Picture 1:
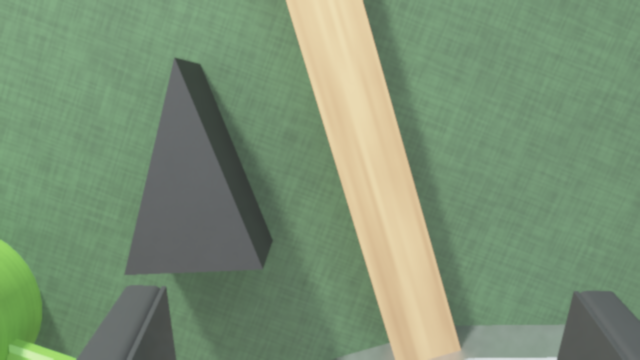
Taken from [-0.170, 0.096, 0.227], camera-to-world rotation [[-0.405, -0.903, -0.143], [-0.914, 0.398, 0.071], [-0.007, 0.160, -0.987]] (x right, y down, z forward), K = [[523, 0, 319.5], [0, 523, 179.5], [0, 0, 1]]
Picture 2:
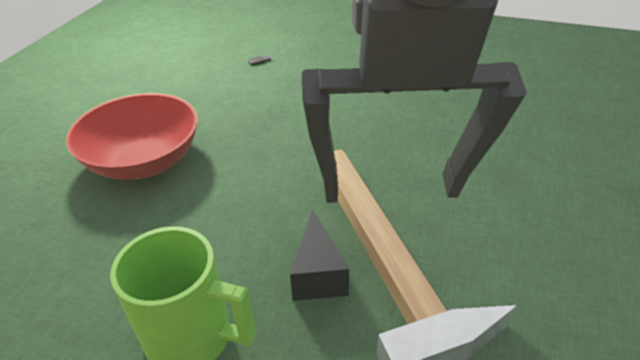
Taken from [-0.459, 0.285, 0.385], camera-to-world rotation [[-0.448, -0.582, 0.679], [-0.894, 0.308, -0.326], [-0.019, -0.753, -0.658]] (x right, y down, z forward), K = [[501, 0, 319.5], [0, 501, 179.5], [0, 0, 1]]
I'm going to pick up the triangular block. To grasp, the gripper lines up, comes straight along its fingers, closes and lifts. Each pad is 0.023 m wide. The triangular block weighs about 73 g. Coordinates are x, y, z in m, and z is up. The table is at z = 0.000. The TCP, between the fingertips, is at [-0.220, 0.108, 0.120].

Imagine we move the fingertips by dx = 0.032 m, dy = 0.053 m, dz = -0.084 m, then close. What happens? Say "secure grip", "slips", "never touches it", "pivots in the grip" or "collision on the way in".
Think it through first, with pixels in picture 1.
Open fingertips: [72, 209] and [298, 211]
Their height above the table: 0.036 m
Way in: clear.
The fingers overlap it by 0.007 m from their tips.
Width at the pads: 0.045 m
Once gripped, the pads press on it about 20° from head-on.
Weight: about 73 g
Center of mass: [199, 193]
The pads can hold that.
Answer: secure grip
